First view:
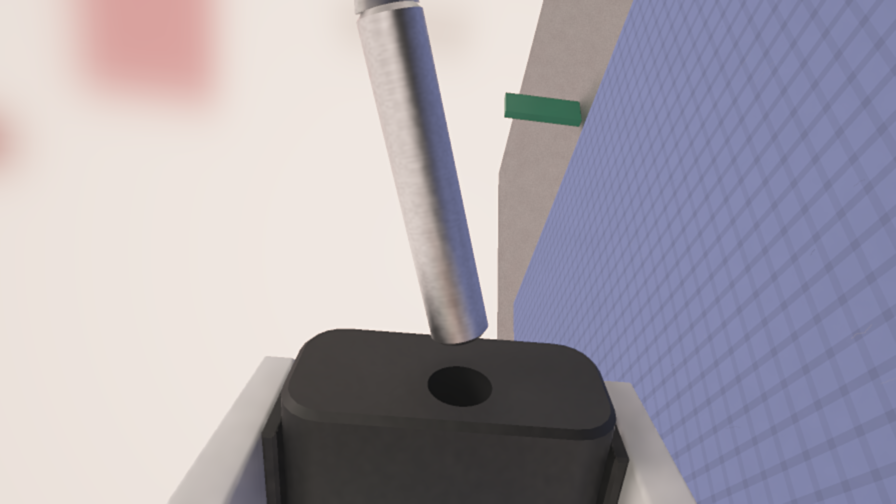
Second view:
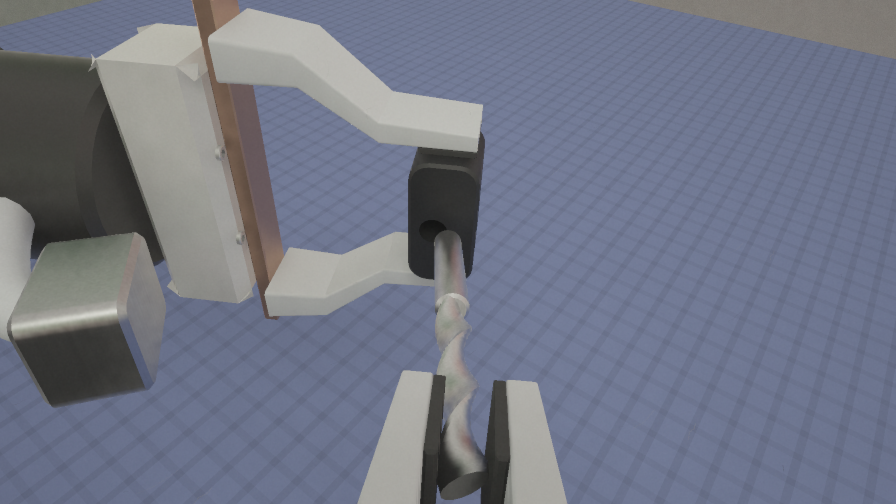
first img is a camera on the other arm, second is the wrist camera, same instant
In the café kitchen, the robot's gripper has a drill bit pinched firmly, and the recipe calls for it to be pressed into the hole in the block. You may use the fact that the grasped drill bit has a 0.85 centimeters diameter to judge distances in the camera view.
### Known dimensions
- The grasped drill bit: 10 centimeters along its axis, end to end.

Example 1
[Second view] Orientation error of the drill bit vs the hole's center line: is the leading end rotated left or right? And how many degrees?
left, 5 degrees

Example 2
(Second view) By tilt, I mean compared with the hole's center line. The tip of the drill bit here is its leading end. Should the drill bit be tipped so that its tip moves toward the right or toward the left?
Its tip should move toward the right.

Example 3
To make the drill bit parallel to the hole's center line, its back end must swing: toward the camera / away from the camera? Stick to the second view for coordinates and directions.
away

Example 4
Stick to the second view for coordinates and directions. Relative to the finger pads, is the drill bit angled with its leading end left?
yes

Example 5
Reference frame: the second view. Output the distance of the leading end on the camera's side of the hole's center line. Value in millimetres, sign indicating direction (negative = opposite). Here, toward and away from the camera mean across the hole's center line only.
1

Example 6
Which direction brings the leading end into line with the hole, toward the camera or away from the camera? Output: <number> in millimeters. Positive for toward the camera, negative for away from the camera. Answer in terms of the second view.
-1

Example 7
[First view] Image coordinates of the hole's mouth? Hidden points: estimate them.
(459, 385)

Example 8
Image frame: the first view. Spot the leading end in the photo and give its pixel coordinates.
(460, 334)

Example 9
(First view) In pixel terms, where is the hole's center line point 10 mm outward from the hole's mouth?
(466, 324)

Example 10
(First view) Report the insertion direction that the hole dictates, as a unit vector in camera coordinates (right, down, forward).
[-0.07, 0.91, 0.40]

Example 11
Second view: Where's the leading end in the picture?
(447, 241)

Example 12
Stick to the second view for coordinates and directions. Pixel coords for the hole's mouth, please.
(433, 231)

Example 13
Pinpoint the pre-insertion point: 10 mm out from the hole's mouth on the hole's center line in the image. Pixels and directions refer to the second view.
(428, 250)

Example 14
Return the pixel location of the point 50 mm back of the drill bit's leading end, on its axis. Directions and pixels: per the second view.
(453, 320)

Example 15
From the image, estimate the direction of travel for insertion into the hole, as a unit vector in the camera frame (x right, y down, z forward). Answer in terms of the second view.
[0.11, -0.62, 0.78]

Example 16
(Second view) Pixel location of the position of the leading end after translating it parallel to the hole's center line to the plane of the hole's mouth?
(449, 232)

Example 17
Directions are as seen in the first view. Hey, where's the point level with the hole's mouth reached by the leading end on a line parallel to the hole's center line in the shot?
(458, 363)

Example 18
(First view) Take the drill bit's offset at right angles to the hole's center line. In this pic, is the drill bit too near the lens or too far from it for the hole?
Too far

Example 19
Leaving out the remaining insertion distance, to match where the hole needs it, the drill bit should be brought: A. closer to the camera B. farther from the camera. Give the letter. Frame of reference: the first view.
A
